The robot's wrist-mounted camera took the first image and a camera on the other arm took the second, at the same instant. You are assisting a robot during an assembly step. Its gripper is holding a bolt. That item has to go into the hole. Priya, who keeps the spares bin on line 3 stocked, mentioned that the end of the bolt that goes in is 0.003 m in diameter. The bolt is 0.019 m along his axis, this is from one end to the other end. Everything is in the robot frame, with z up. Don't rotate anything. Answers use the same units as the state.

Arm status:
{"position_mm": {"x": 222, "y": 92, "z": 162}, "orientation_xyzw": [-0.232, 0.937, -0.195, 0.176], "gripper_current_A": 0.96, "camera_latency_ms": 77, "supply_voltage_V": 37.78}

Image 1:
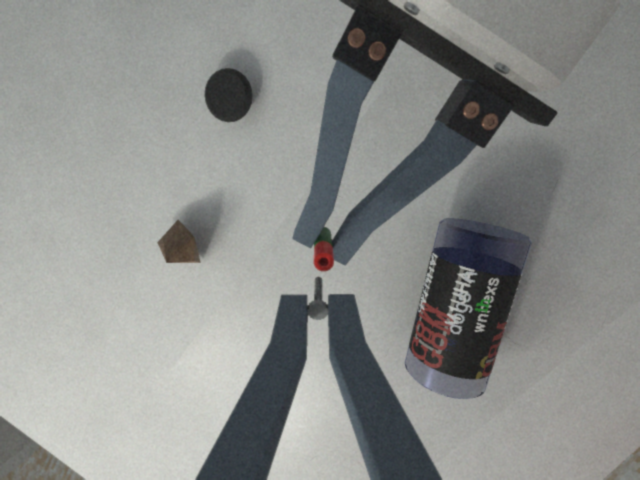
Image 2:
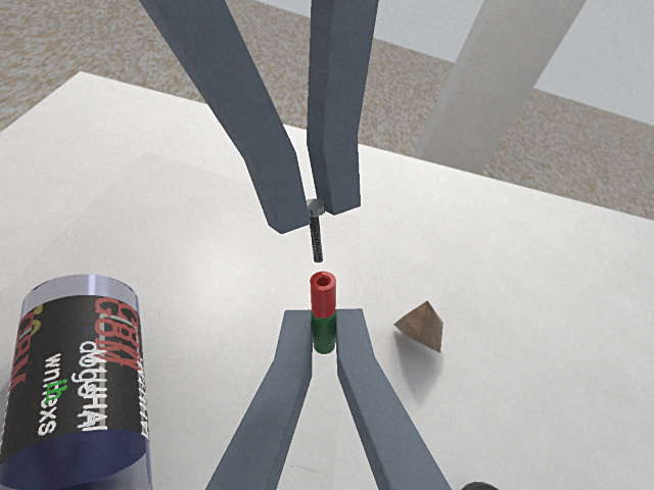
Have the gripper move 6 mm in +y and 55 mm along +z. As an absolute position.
{"x": 222, "y": 98, "z": 217}
